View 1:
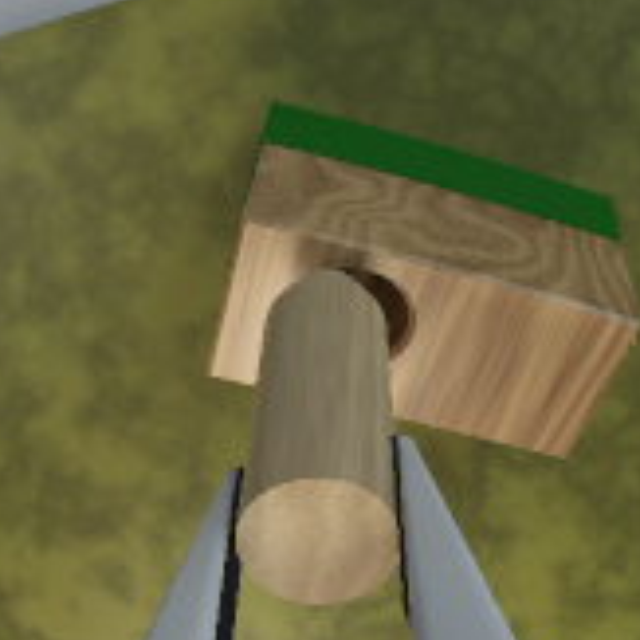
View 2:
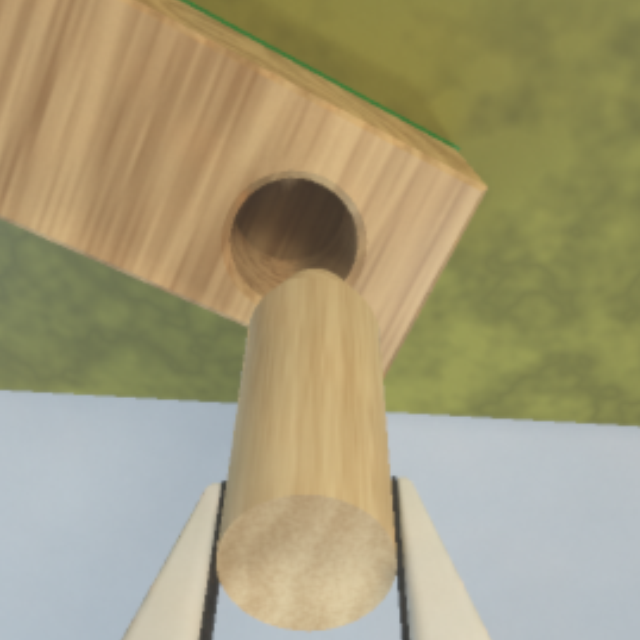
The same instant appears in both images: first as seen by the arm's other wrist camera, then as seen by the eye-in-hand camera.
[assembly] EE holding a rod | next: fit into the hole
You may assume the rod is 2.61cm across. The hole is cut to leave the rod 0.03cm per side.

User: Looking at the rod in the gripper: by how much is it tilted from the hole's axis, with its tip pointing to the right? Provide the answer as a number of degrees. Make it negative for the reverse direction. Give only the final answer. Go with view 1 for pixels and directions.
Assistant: -2

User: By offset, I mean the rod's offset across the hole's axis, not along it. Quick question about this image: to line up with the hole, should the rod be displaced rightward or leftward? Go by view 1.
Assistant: It should be displaced rightward.

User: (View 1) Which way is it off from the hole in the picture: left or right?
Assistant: Left

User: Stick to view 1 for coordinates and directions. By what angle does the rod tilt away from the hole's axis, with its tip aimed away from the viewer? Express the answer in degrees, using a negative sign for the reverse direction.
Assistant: 8

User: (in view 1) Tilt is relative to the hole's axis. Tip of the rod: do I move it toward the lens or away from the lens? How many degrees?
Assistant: Toward the lens, 8°

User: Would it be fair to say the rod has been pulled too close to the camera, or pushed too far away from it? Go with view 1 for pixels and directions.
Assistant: pulled

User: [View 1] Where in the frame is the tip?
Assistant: (326, 298)

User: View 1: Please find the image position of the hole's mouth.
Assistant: (352, 320)

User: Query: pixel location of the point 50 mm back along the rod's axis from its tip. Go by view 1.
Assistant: (322, 421)

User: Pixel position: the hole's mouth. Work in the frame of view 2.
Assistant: (294, 246)

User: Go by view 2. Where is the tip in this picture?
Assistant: (315, 303)

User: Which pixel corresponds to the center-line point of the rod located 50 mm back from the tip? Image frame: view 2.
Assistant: (311, 435)

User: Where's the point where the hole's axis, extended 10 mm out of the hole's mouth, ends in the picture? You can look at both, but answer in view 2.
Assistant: (296, 260)

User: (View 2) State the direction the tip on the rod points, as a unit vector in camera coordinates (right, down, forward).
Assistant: [-0.03, -0.63, 0.78]

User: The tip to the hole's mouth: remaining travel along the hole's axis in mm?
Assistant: 5 mm

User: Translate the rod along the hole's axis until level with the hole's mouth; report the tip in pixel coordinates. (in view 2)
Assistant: (313, 295)

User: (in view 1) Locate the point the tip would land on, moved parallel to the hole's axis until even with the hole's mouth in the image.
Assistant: (327, 286)

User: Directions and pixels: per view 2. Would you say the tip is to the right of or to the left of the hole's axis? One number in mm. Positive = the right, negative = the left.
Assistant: 2
